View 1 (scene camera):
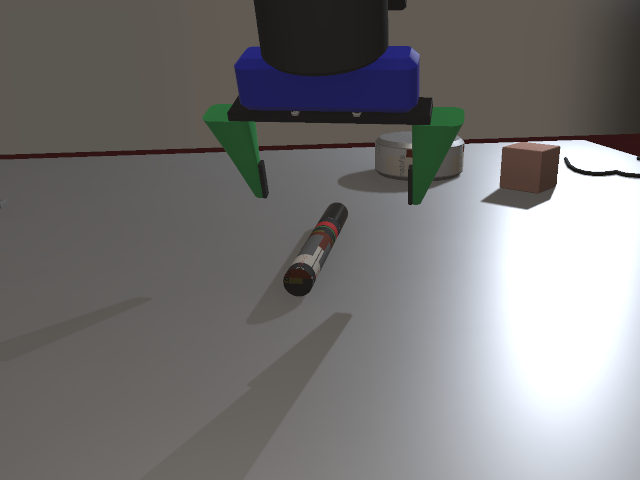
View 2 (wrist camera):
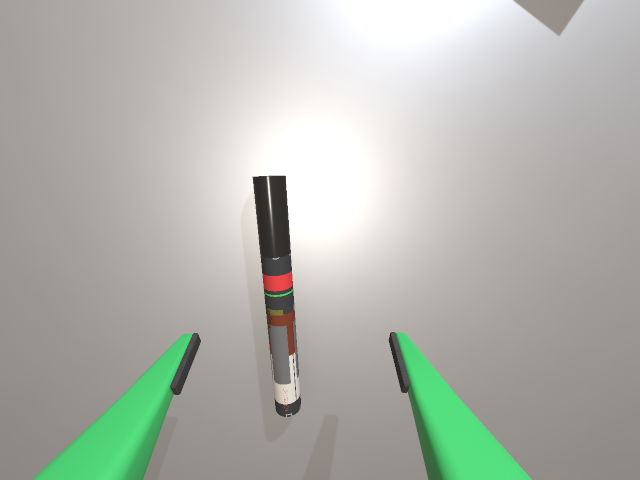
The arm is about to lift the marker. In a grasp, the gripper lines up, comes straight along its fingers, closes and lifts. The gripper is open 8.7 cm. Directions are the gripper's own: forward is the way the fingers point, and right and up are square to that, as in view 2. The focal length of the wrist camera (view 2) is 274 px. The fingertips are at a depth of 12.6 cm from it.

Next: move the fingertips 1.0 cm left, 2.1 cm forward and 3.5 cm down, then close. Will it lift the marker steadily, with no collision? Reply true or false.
true

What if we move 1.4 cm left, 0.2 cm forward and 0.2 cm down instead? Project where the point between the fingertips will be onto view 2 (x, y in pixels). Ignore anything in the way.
(266, 335)

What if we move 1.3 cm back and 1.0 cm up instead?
(291, 348)

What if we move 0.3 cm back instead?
(294, 342)

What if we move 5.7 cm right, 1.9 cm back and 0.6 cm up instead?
(436, 365)

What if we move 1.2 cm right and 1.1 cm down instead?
(321, 349)
